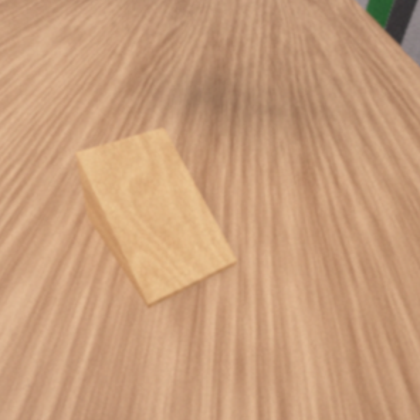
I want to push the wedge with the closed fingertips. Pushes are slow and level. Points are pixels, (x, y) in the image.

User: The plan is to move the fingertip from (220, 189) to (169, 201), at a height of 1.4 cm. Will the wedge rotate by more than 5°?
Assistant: No.
